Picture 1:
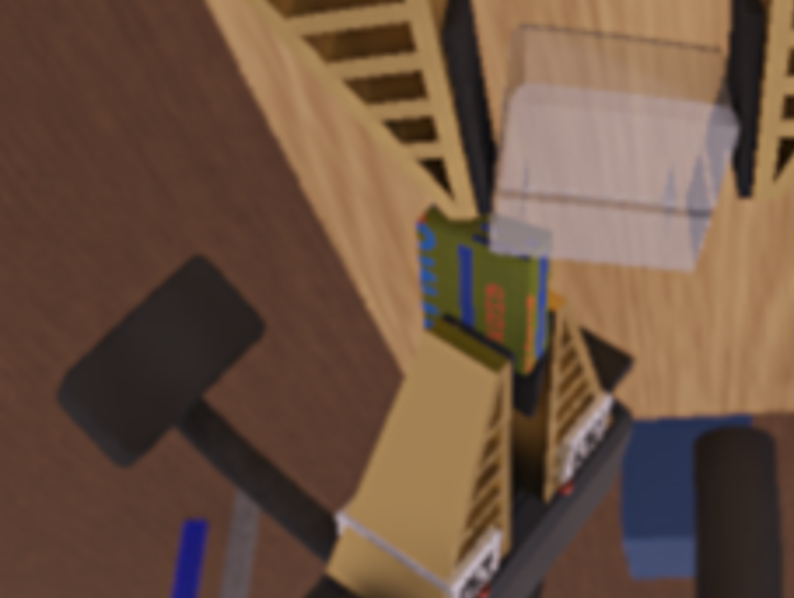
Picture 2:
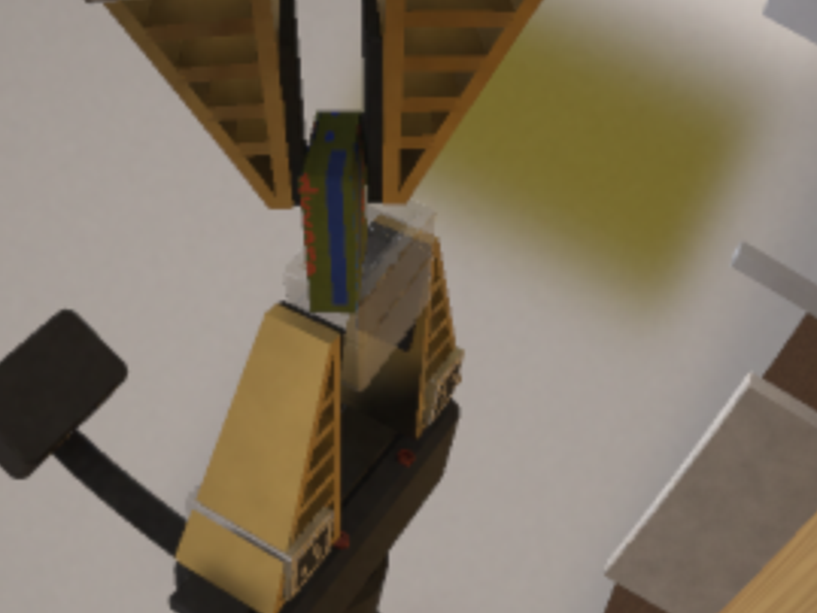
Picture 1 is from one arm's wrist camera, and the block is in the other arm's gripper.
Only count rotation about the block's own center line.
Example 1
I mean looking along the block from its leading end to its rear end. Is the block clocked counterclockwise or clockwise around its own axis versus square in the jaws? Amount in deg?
Counterclockwise, 7 degrees

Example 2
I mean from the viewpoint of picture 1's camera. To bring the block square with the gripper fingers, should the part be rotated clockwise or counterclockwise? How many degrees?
Clockwise, 7 degrees

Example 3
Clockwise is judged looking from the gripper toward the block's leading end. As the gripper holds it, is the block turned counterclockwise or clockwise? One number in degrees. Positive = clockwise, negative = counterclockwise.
+7

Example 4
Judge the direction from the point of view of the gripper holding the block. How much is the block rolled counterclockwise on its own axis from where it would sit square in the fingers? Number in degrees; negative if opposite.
-7
